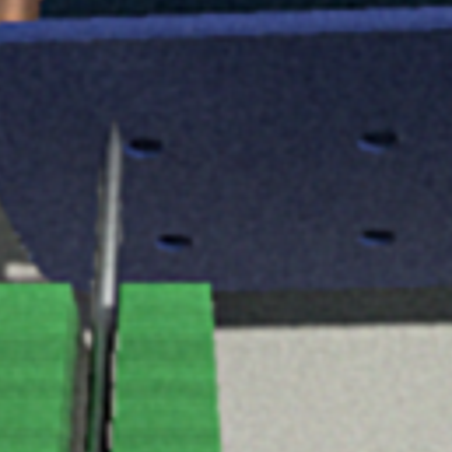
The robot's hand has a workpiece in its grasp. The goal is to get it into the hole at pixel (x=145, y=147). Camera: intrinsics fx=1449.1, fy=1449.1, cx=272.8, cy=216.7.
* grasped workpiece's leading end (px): (114, 121)
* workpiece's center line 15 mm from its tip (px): (105, 296)
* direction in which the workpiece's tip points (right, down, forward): [0.00, -0.91, 0.42]
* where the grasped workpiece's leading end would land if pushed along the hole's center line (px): (115, 105)
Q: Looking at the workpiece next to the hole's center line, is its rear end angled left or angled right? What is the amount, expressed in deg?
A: 0 degrees
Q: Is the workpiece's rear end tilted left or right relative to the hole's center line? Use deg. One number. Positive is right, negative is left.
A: 0
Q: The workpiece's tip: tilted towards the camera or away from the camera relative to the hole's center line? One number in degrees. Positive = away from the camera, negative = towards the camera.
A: 0
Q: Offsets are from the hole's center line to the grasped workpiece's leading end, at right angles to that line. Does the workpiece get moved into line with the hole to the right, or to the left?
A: right
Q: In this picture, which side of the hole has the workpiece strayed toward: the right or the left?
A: It has strayed toward the left.
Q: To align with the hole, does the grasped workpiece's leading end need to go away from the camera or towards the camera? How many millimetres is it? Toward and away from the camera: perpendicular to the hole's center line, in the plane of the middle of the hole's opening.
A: 7.1 mm away
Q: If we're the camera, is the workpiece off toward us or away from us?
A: toward us
